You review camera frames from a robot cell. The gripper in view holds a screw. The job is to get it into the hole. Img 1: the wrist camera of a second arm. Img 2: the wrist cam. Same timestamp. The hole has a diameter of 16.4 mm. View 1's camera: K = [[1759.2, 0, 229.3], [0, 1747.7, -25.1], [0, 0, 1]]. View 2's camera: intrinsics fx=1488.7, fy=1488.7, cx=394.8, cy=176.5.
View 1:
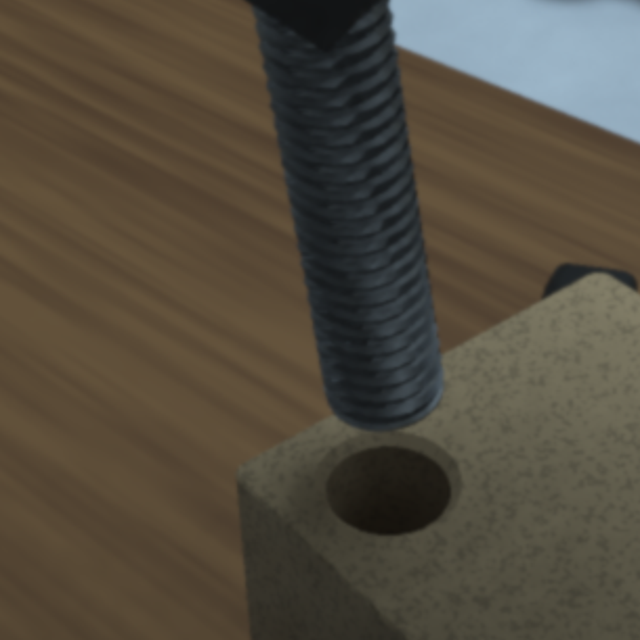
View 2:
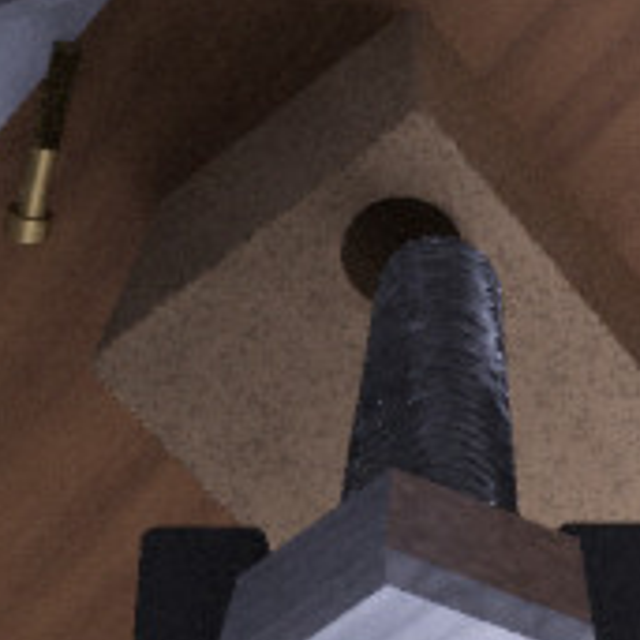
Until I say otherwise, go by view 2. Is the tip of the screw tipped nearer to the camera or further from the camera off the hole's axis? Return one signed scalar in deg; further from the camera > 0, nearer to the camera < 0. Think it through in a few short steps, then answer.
If it were straight, the screw would be seen about 24° from end-on
It's seen about 19° from end-on
Its back end leans 24 - 19 = 5° nearer to the camera, so its tip points further from the camera
=> 5

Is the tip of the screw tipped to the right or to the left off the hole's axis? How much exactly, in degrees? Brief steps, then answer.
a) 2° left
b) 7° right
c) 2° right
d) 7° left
Tip at (439, 293)
50 mm back along its center line: (430, 467)
If it were straight, that would be at (452, 513)
The difference has a component of 21.0 px to the left
At about 10.72 px/mm, that's 21.0 / 10.72 = 2.0 mm
Its back end leans asin(2.0 / 50) = 2° that way, so its tip points to the right
=> c
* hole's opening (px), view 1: (387, 481)
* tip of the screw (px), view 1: (385, 391)
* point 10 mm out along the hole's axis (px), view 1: (385, 422)
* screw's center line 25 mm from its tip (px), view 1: (360, 241)
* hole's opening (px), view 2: (402, 257)
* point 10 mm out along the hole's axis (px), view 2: (402, 288)
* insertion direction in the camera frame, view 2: [0.00, -0.34, 0.94]
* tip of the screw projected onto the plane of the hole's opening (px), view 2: (437, 258)
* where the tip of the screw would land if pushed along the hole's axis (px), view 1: (387, 456)

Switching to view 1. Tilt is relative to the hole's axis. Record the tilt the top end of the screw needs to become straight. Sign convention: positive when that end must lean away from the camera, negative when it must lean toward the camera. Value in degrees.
2°

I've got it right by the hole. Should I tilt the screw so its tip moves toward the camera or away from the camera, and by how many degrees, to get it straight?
Tip toward the camera, 2°
